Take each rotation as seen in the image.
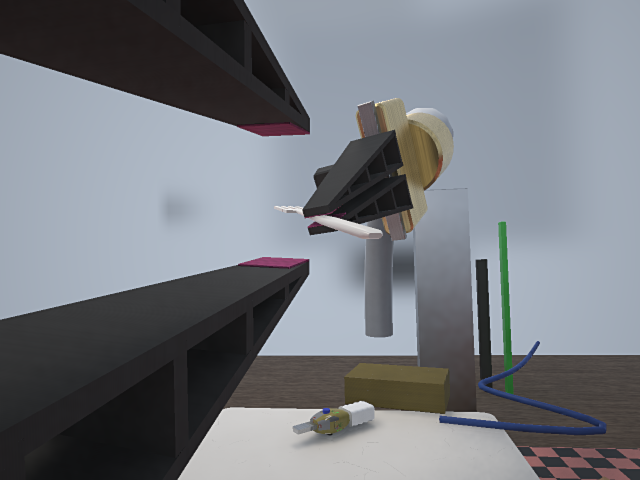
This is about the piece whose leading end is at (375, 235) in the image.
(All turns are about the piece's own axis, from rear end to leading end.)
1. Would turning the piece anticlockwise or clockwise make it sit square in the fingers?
Anticlockwise
